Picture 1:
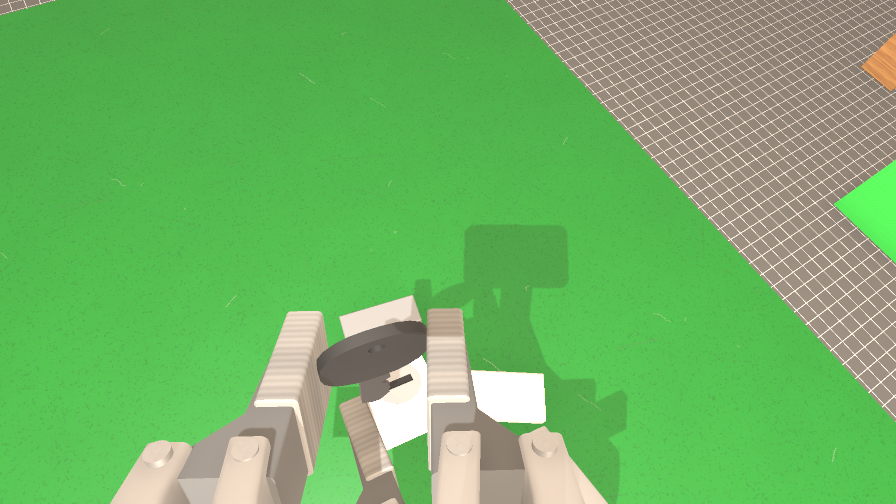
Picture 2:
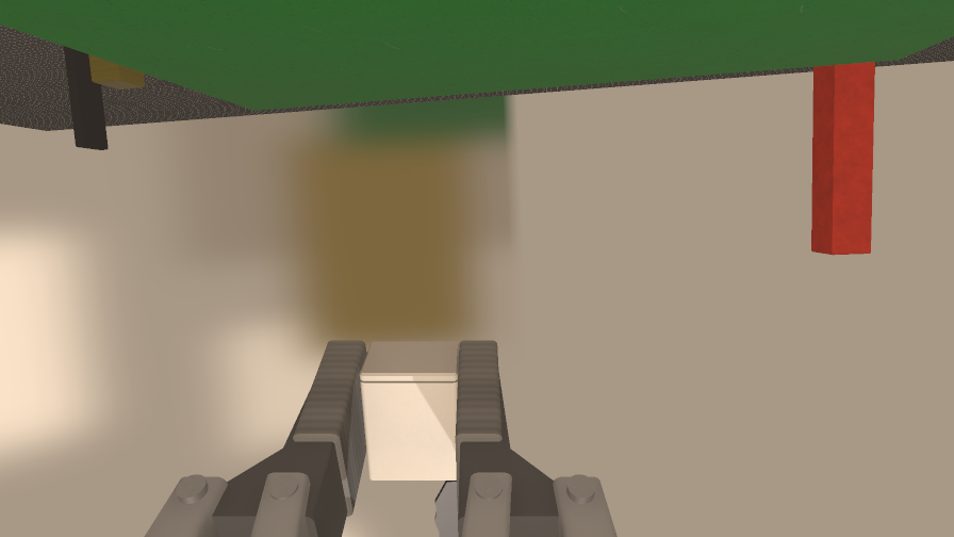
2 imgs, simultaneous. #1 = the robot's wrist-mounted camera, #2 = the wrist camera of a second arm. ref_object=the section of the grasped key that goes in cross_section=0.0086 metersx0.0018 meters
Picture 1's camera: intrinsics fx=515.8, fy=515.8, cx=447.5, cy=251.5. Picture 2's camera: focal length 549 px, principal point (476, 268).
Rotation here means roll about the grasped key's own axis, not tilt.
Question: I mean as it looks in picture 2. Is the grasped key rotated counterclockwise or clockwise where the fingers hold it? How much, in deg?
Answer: Clockwise, 20°

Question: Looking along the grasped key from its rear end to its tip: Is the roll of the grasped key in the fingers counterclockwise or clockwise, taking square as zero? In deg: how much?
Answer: Counterclockwise, 20°

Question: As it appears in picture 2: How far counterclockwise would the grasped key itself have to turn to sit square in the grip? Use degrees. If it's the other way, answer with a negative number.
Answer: 20
